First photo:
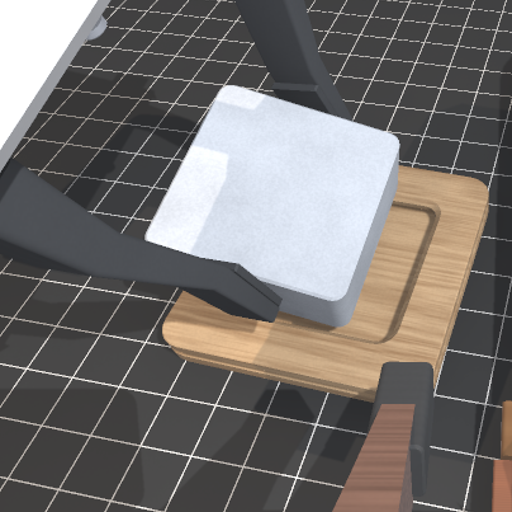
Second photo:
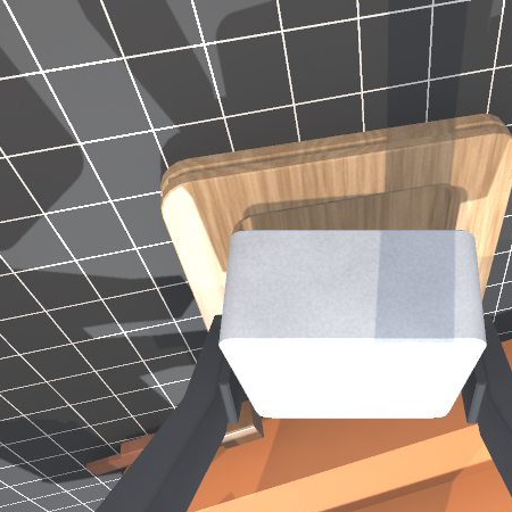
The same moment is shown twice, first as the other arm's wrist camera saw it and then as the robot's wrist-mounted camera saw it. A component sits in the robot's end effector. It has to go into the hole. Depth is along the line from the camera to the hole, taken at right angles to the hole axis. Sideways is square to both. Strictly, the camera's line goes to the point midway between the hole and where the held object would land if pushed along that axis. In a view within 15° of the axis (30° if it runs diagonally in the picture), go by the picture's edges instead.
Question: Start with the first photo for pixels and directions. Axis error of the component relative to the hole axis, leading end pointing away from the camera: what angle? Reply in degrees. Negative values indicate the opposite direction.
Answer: 18
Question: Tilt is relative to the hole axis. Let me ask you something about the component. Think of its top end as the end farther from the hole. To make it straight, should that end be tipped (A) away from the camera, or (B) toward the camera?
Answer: A
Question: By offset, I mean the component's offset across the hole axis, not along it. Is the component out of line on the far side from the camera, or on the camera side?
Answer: On the far side from the camera, 5 mm.
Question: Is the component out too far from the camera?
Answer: Yes
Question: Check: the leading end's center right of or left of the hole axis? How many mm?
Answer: left, 10 mm
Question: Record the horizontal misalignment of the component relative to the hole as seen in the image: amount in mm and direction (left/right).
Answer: 10 mm left
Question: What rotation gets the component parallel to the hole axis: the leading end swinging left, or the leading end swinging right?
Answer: right
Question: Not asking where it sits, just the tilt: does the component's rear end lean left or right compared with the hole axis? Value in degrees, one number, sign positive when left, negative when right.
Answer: -2
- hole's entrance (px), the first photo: (334, 252)
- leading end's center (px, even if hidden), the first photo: (292, 227)
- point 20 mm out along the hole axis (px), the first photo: (322, 214)
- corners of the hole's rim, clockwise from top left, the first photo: (289, 179), (438, 205), (388, 341), (216, 305)
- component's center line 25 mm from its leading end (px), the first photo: (281, 191)
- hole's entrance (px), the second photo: (351, 281)
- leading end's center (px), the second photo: (352, 289)
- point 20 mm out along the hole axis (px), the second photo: (366, 331)
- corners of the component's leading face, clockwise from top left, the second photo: (231, 229), (473, 229), (438, 332), (266, 332)
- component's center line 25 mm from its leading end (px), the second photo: (352, 375)
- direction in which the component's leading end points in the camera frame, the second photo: [0.00, -0.91, 0.41]
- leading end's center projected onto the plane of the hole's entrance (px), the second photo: (342, 256)
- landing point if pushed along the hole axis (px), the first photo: (301, 252)
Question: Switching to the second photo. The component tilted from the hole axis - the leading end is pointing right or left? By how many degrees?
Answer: right, 15°
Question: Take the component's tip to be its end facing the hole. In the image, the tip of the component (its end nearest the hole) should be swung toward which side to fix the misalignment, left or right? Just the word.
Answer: left
